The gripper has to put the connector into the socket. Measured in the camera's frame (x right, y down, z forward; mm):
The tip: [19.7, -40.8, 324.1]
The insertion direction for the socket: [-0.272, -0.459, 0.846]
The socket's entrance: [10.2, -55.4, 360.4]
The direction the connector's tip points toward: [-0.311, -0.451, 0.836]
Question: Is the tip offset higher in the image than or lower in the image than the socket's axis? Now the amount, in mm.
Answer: Higher, 4.5 mm
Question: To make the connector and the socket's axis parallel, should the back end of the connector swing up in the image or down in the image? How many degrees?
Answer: 0°
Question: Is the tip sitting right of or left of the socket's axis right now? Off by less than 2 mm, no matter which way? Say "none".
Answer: none
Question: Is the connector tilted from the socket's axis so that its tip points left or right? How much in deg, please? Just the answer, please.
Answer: Left, 2°
